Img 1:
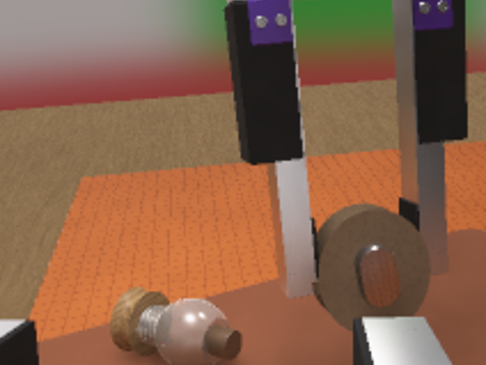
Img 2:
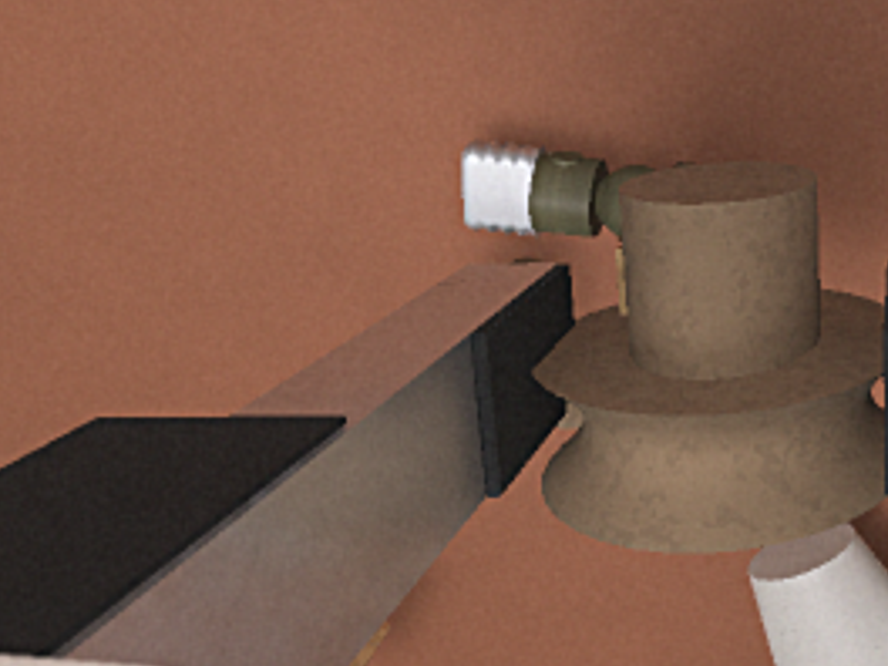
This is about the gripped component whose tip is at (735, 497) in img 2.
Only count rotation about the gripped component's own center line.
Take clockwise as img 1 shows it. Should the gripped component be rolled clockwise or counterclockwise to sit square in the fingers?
Clockwise
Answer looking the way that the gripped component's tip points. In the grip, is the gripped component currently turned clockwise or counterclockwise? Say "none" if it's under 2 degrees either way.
Clockwise
